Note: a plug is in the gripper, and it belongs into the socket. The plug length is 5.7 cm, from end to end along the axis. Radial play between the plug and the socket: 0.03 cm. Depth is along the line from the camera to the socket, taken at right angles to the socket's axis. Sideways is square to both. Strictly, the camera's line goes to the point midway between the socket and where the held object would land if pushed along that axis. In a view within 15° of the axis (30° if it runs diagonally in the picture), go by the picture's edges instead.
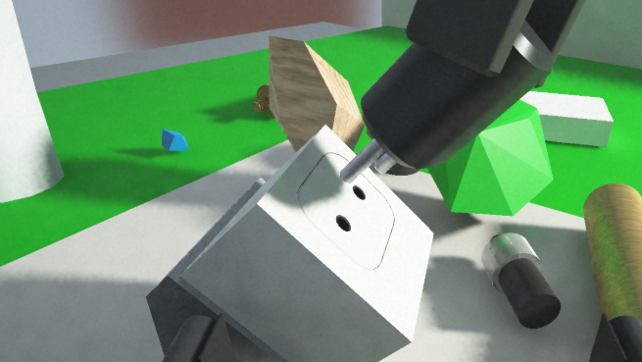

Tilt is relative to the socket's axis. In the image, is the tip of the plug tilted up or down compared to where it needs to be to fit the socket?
down

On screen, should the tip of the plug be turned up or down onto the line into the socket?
up

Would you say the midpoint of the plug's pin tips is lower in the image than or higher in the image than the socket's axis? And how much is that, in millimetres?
higher, 5.5 mm

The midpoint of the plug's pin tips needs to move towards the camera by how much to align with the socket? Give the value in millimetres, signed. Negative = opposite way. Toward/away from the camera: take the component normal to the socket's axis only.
-2.6

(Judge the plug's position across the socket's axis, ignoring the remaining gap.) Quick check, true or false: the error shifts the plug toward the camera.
True

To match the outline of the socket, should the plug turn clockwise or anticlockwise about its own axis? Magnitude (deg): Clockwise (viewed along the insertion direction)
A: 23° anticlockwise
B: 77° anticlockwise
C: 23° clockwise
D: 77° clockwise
A

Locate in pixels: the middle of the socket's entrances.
(351, 207)

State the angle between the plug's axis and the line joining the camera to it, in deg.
61°

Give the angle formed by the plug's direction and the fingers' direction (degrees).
25°

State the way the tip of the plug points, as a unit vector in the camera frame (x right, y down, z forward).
[-0.69, 0.56, 0.46]

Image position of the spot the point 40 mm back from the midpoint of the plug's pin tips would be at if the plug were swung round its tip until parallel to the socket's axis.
(471, 80)

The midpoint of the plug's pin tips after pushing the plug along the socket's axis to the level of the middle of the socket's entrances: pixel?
(336, 195)
